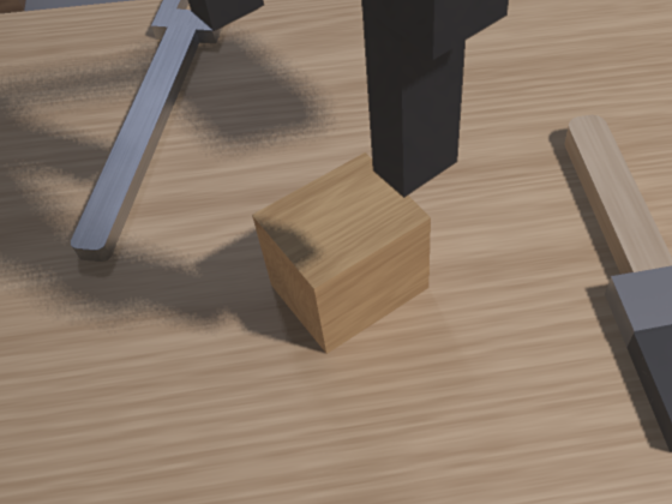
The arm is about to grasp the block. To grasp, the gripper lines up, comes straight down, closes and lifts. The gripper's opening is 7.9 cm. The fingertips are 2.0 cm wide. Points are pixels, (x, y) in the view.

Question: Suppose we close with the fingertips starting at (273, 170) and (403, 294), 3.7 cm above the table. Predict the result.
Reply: It's held firmly, and lifts cleanly.
